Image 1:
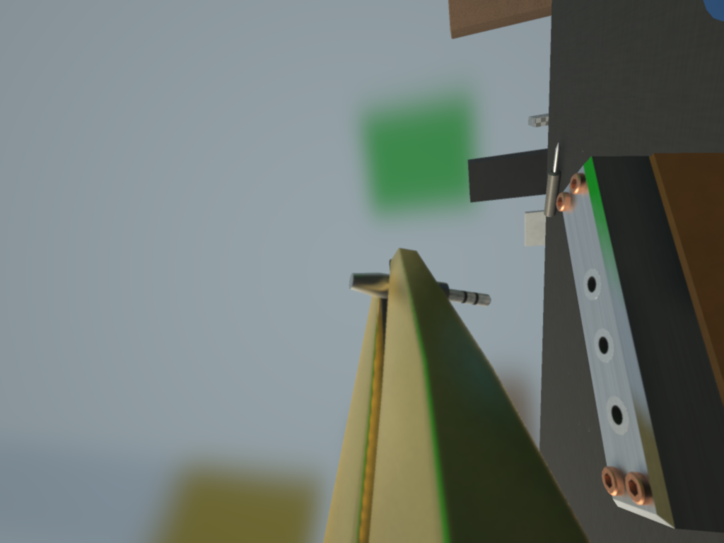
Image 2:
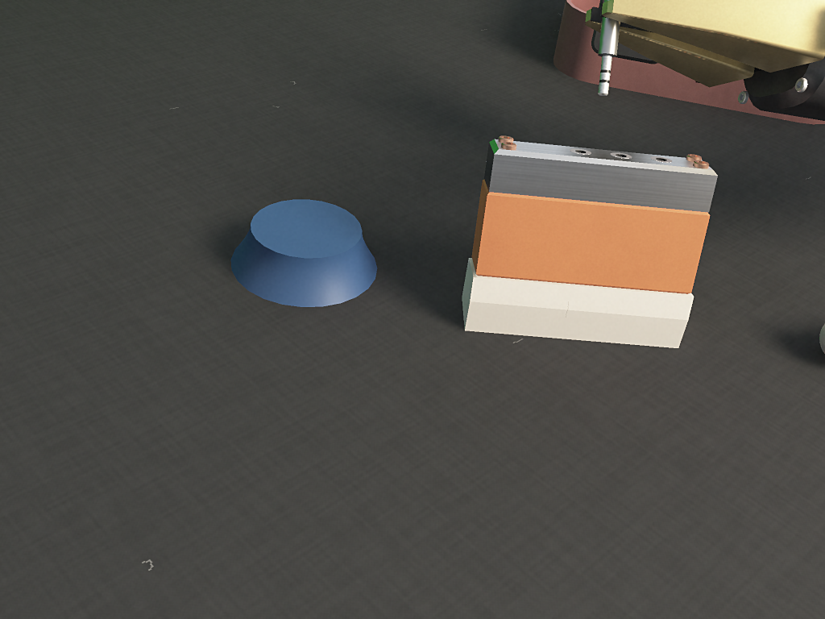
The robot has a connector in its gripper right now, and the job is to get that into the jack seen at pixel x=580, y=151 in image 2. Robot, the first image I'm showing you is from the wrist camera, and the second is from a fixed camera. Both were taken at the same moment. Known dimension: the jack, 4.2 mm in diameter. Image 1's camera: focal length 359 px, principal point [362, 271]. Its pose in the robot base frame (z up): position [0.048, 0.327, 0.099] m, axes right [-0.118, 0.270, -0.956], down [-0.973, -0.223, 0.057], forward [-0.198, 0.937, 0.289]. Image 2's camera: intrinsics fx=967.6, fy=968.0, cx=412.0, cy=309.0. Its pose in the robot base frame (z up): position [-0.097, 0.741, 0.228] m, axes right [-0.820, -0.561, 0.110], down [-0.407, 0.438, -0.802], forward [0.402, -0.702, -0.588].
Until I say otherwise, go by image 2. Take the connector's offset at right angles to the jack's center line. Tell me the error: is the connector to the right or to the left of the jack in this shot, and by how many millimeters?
To the right, 4.2 millimeters
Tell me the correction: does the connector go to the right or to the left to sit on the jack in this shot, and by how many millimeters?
To the left, 4.2 millimeters
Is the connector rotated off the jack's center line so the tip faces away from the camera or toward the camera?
Toward
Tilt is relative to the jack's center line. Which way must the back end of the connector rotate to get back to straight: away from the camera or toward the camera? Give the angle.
Toward the camera, 20.2°
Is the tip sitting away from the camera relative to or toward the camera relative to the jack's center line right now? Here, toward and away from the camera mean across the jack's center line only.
Toward
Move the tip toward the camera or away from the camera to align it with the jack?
Away
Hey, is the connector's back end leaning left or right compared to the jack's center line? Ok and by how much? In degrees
4.1 deg left
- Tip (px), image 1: [488, 300]
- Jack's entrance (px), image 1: [591, 284]
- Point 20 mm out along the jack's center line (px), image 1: [510, 282]
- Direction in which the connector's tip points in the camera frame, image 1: [0.96, 0.14, 0.24]
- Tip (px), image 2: [602, 95]
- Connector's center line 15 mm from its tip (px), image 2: [607, 52]
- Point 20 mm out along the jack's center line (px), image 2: [590, 98]
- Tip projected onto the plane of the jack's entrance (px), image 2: [591, 159]
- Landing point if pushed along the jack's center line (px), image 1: [574, 303]
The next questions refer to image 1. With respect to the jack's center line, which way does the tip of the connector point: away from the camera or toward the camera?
Away
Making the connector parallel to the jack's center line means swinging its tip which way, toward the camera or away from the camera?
Toward
